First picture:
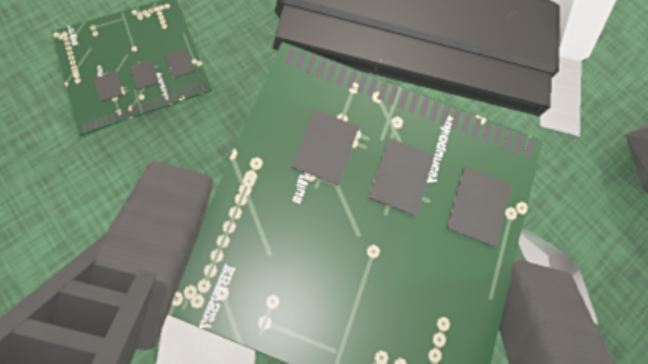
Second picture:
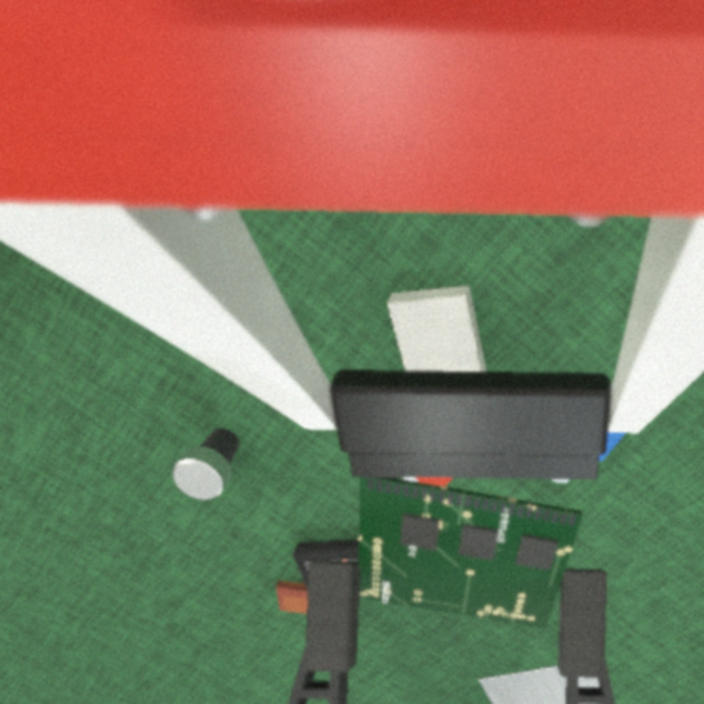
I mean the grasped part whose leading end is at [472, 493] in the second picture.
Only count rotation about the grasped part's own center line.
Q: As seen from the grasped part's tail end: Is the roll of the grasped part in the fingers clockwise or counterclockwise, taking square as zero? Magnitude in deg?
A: Counterclockwise, 5°
